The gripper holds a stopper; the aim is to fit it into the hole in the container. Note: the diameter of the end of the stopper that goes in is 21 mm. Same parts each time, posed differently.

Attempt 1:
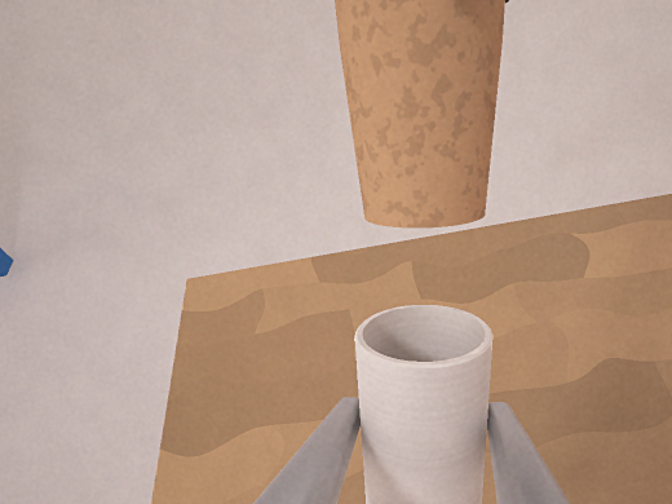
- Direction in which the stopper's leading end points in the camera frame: [0.03, 0.92, 0.38]
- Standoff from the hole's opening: 22.0 mm

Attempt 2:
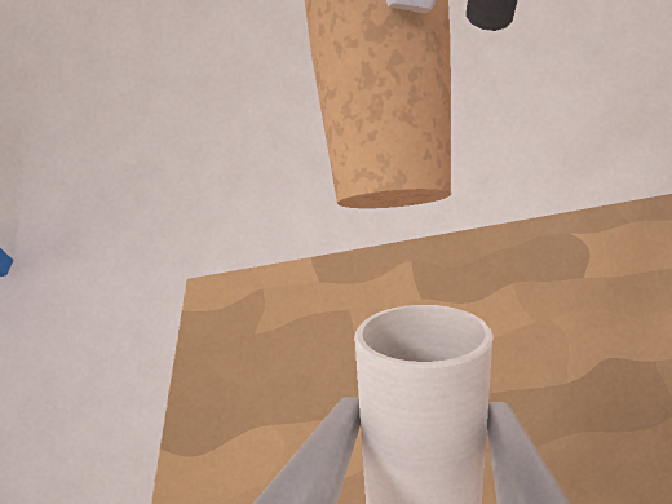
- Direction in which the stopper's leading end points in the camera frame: [0.09, 0.99, 0.09]
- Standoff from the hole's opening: 23.4 mm

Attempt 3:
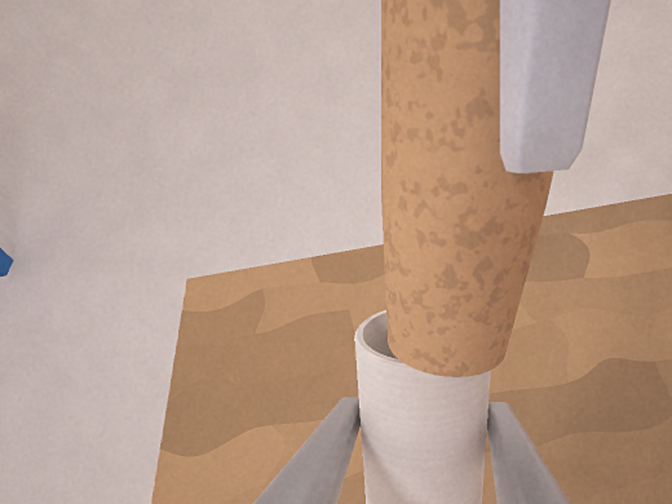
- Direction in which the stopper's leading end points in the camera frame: [-0.06, 0.88, 0.47]
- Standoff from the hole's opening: 4.1 mm

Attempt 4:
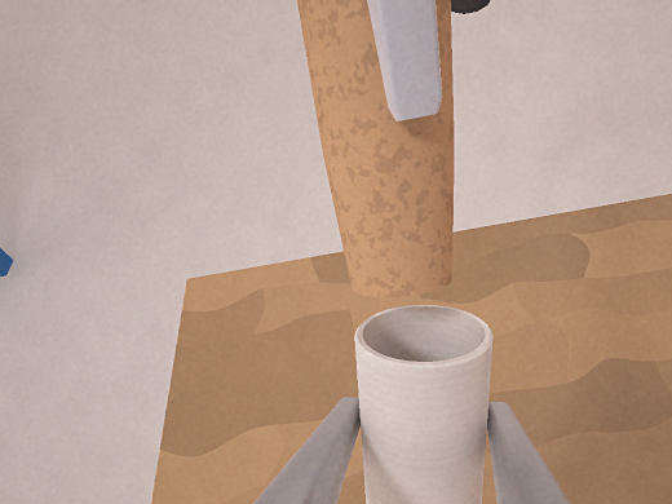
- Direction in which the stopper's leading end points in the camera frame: [0.09, 0.94, 0.33]
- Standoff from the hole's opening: 8.4 mm

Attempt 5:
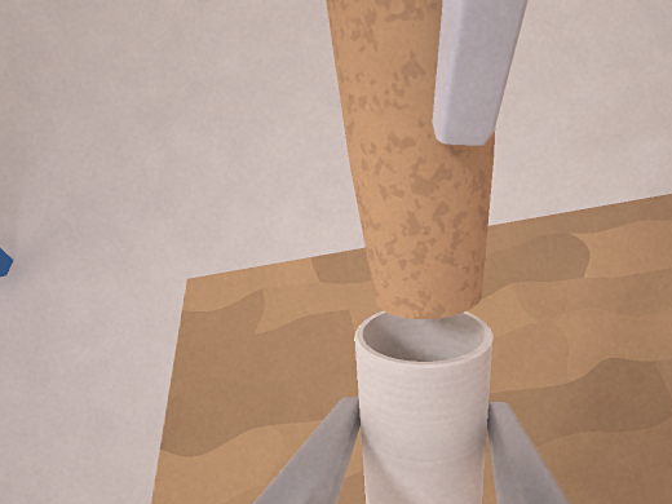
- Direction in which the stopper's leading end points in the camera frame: [0.06, 0.89, 0.45]
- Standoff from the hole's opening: 7.9 mm
